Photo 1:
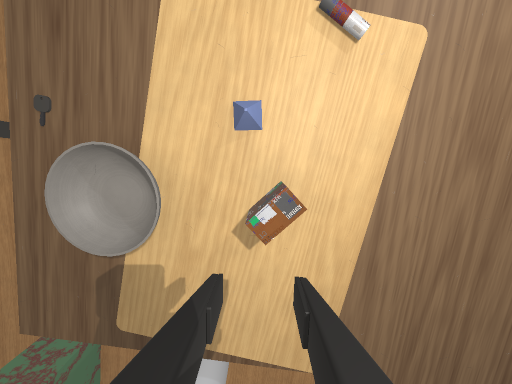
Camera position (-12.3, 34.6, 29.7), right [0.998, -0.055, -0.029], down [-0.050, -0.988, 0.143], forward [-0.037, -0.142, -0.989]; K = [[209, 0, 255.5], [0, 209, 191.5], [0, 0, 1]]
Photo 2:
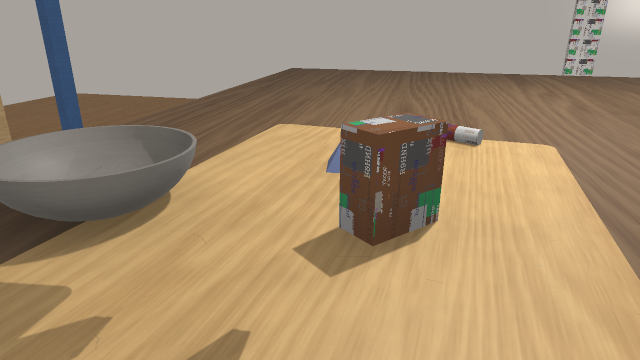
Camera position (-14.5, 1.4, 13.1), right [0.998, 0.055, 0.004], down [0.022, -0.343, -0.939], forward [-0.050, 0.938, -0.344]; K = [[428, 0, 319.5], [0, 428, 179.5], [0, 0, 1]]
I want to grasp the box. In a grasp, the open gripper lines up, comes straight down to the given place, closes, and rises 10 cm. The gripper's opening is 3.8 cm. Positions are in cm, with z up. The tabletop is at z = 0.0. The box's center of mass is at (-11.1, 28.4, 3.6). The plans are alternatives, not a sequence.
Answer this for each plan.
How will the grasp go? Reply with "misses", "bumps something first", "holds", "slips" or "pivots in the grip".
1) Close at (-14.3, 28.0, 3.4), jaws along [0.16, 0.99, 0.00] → slips
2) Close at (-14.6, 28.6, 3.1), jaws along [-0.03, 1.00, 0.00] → bumps something first
